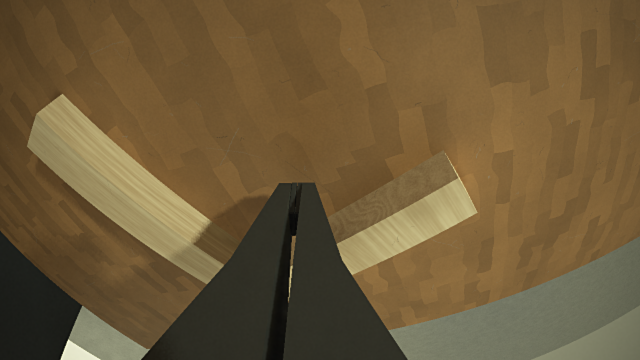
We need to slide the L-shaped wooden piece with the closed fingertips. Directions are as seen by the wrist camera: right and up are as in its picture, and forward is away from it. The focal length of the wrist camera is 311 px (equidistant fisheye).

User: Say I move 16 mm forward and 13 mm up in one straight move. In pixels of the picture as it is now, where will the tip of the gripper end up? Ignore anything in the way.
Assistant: (301, 163)

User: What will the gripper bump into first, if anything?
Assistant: The table
